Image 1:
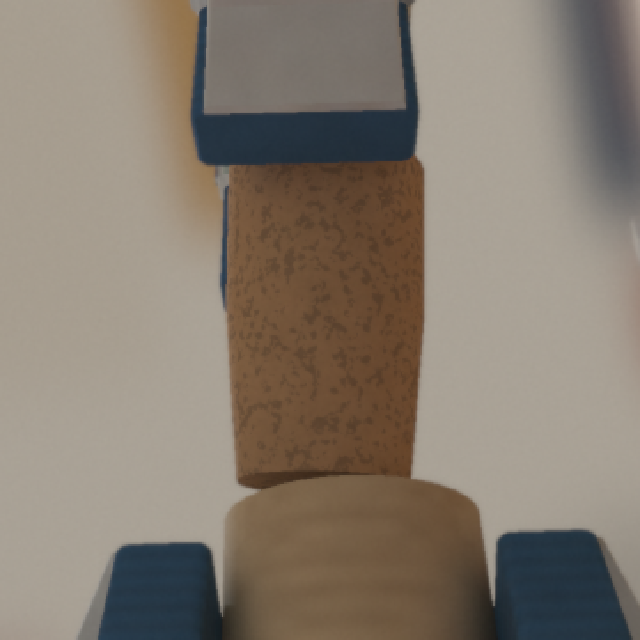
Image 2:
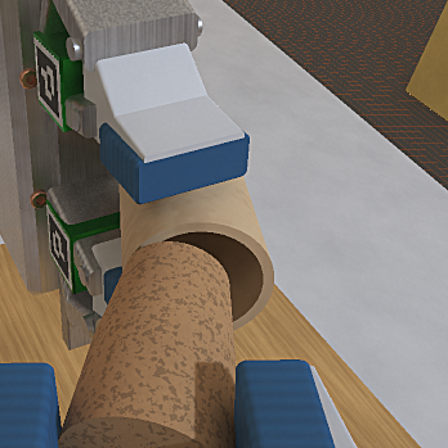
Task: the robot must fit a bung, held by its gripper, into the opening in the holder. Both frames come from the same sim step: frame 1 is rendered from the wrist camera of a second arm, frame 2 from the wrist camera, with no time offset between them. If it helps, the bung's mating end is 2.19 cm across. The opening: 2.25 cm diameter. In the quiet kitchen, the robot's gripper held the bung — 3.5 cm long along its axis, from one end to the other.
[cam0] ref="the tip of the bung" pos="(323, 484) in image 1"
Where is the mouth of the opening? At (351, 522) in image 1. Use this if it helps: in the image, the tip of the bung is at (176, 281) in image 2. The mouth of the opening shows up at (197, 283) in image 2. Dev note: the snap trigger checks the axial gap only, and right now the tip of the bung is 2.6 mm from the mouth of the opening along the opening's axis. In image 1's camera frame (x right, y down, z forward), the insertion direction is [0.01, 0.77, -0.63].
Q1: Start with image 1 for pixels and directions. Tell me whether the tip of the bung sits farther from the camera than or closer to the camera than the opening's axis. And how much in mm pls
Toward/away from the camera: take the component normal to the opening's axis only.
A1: 4.0 mm closer

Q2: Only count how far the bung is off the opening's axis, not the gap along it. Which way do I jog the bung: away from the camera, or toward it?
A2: away

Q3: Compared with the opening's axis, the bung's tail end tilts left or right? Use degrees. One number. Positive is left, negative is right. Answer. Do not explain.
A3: -3

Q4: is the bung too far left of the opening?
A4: yes

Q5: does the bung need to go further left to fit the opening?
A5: no

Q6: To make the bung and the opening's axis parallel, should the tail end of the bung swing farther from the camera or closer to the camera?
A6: farther

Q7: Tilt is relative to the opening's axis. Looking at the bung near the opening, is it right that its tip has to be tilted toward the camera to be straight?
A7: Yes
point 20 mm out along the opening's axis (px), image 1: (341, 349)
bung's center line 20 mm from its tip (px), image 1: (324, 297)
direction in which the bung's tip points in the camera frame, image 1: [-0.03, 0.89, -0.45]
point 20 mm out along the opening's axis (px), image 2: (214, 375)
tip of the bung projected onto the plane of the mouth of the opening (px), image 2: (174, 271)
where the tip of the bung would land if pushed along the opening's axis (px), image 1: (324, 509)

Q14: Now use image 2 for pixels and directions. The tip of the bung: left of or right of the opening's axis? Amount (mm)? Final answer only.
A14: 3.6 mm left
